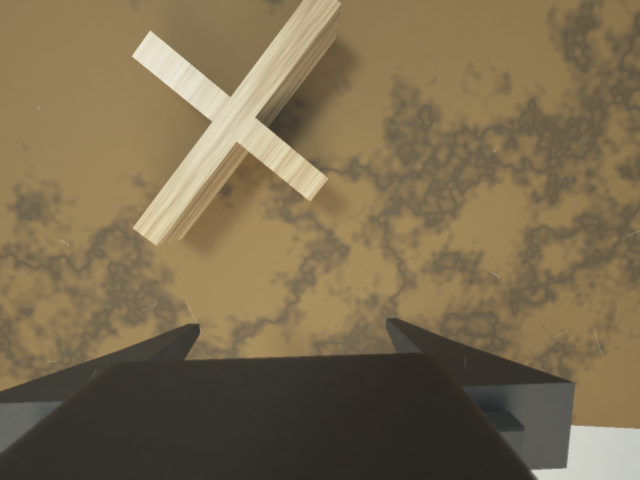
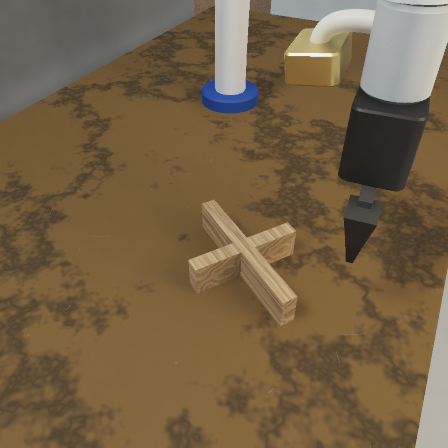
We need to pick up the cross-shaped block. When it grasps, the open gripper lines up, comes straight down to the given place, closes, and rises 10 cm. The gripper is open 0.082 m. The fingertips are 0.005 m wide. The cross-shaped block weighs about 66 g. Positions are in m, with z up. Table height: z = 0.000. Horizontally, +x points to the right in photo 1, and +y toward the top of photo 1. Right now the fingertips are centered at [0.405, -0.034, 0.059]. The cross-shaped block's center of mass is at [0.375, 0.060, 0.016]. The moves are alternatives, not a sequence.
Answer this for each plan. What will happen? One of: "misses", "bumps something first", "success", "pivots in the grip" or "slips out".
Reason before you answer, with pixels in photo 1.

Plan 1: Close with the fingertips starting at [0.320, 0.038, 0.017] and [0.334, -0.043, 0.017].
Open fingertips: [138, 168] and [173, 312]
Their height above the table: 0.017 m
Way in: clear.
The fingers overlap it by 0.014 m from their tips.
They meet a corner or a slope.
That's too steep for friction to hold.
Answer: slips out

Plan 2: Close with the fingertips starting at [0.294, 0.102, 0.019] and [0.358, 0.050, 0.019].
Open fingertips: [74, 39] and [207, 145]
Their height above the table: 0.019 m
Way in: a finger hits the cross-shaped block at [201, 138].
Answer: bumps something first

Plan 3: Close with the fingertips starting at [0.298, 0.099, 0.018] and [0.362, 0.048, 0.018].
Open fingertips: [85, 45] and [216, 150]
Their height above the table: 0.018 m
Way in: a finger hits the cross-shaped block at [210, 142].
Answer: bumps something first

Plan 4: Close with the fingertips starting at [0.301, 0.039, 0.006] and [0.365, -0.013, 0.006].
Open fingertips: [116, 168] and [230, 258]
Their height above the table: 0.006 m
Way in: clear.
The fingers overlap it by 0.025 m from their tips.
Width at the pads: 0.014 m
Once gripped, the pads press on it head-on.
Weight: about 66 g
Center of mass: [240, 127], 0.064 m horizontally from the middle of where it's gripped
The pads can hold that.
Answer: success

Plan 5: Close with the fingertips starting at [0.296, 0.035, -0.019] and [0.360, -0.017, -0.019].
Open fingertips: [133, 179] and [233, 257]
Their height above the table: -0.019 m
Way in: a finger hits the table at [228, 268].
Answer: bumps something first

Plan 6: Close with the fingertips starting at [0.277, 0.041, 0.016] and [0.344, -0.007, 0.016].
Open fingertips: [58, 163] and [189, 249]
Their height above the table: 0.016 m
Way in: clear.
The fingers overlap it by 0.015 m from their tips.
Width at the pads: 0.014 m
Once gripped, the pads press on it about 5° from head-on.
Weight: about 66 g
Center of mass: [240, 127], 0.073 m horizontally from the middle of where it's gripped
The pads can hold that.
Answer: success
